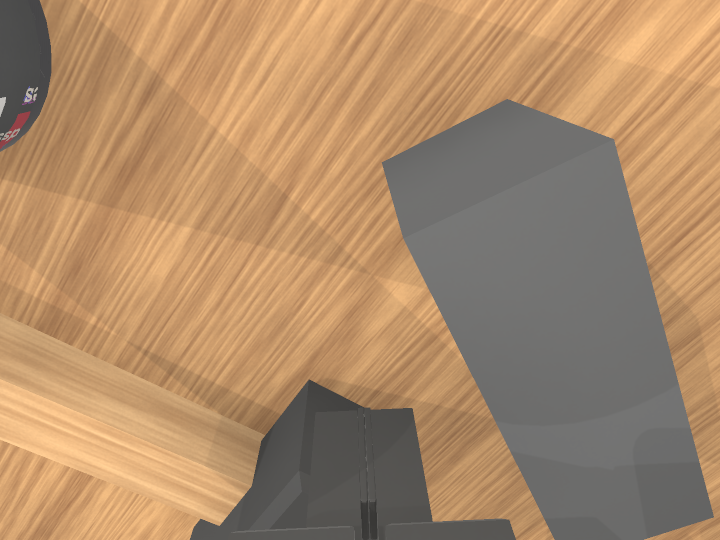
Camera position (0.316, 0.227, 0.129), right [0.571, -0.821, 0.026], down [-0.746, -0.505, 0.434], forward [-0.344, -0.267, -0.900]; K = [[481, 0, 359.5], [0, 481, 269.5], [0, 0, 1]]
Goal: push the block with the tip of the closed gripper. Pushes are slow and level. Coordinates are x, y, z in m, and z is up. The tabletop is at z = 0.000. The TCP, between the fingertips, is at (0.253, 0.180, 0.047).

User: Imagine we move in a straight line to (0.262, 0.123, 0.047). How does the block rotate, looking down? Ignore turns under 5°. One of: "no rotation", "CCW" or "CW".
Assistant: CCW
